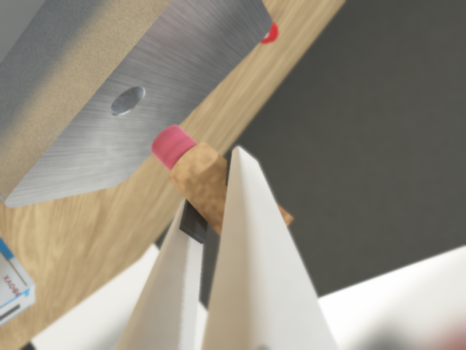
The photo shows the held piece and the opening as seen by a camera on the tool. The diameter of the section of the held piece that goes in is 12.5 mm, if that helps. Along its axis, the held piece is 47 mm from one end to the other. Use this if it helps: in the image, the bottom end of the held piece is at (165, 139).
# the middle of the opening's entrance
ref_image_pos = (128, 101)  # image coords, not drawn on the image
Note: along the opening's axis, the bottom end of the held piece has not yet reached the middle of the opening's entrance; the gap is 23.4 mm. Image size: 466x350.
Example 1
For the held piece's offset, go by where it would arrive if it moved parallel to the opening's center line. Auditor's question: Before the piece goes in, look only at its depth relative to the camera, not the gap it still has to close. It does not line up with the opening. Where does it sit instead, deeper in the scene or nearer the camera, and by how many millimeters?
Nearer the camera, 11 mm
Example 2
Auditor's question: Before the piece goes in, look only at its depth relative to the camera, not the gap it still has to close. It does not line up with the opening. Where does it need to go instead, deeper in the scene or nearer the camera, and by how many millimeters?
Deeper in the scene, 11 mm
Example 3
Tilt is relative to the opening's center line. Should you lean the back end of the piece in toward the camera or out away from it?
away
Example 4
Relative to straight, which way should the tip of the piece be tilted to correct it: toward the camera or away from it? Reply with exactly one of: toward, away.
toward
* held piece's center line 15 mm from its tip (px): (196, 170)
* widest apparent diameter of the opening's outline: 39 px
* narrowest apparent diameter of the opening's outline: 18 px
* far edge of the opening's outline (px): (133, 108)
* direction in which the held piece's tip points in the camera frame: [-0.71, -0.68, 0.19]
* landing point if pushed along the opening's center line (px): (121, 86)
